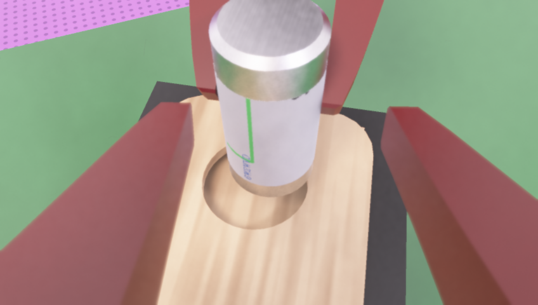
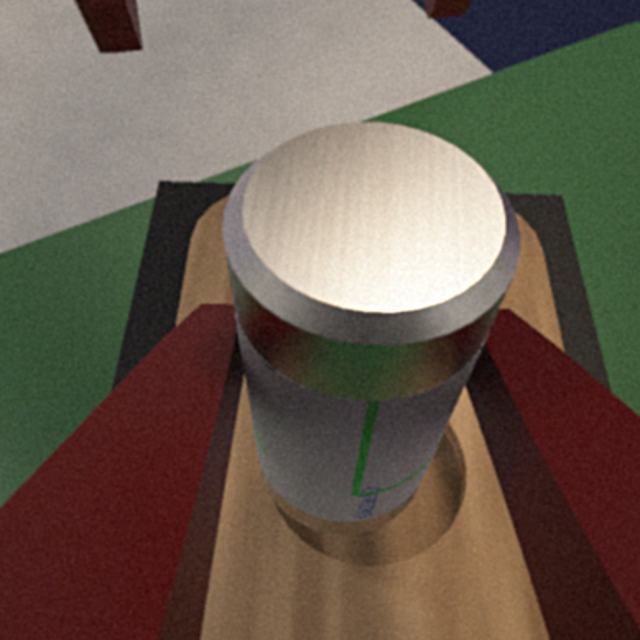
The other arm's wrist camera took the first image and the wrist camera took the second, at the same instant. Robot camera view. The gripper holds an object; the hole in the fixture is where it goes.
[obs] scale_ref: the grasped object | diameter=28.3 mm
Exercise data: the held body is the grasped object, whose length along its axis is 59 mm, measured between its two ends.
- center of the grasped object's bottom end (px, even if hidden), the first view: (271, 163)
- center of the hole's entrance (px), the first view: (255, 180)
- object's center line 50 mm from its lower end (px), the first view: (270, 49)
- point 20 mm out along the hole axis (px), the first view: (252, 147)
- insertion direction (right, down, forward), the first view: [0.01, 0.58, 0.82]
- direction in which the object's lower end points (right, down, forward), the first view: [0.01, 0.58, 0.82]
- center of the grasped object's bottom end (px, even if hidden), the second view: (341, 457)
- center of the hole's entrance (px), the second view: (367, 464)
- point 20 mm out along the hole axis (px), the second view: (378, 416)
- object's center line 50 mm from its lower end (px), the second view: (365, 268)
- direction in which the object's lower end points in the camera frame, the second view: [-0.03, 0.51, 0.86]
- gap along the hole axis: 8.8 mm
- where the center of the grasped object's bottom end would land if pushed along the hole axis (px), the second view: (338, 476)
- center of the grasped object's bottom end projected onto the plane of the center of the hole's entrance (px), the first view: (271, 177)

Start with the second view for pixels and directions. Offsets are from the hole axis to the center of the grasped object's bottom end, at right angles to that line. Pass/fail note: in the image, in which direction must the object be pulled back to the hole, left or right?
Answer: Right

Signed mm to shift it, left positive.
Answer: -4.8 mm

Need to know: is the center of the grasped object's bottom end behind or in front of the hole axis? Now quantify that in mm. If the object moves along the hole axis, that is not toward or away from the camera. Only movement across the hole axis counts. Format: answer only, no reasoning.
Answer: in front, 3.3 mm

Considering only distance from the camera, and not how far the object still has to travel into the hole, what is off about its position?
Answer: It is too close to the camera

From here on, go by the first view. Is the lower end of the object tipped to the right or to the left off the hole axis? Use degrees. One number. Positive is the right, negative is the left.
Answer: 0

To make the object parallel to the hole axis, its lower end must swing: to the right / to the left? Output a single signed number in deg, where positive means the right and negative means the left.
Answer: 0

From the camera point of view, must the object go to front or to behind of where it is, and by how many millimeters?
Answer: To front, 1.2 mm

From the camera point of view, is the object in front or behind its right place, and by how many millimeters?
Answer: Behind, 1.2 mm
